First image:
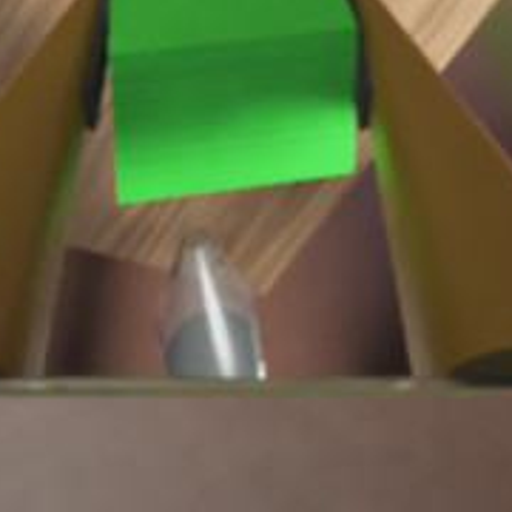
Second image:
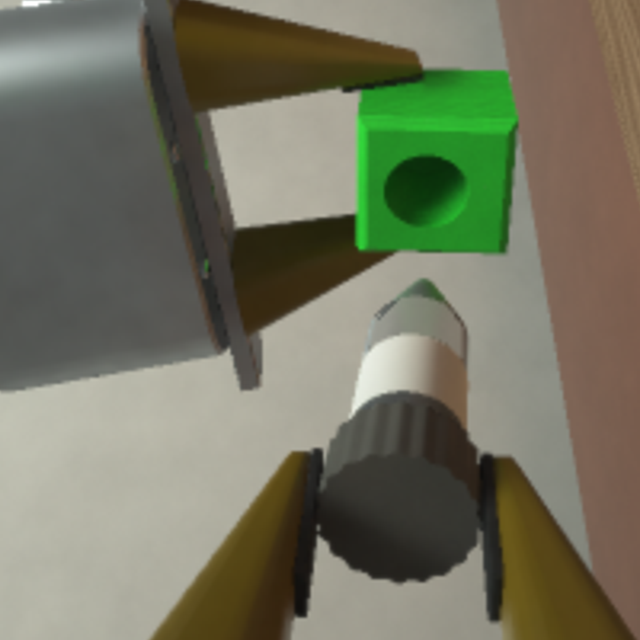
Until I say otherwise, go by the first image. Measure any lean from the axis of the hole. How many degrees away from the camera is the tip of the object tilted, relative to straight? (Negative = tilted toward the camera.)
4°

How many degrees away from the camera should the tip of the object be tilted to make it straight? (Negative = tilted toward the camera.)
-4°

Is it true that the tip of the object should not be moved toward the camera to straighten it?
No

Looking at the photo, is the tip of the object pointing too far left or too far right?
It's pointing too far left.

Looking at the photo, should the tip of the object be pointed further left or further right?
It should be pointed further right.

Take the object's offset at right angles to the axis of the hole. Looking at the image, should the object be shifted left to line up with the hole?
No
